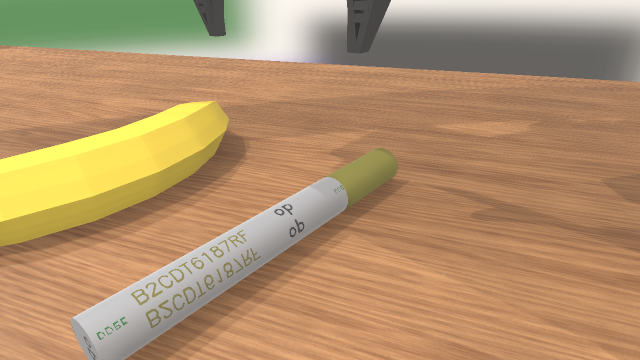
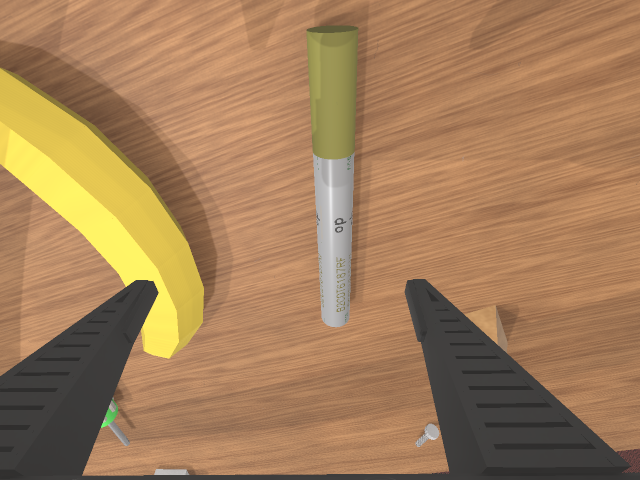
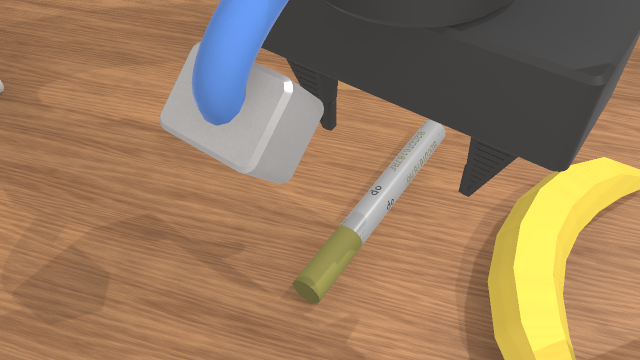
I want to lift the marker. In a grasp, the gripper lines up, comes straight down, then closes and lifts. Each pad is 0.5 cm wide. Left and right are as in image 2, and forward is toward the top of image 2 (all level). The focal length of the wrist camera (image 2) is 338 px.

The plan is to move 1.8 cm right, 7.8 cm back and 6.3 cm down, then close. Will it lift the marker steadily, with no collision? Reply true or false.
true
